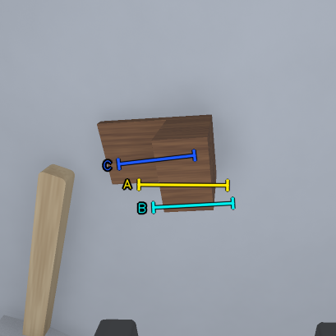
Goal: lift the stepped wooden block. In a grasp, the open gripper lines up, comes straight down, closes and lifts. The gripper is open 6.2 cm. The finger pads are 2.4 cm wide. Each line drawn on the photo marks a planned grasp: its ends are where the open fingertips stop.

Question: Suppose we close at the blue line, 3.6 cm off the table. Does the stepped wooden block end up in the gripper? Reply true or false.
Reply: false
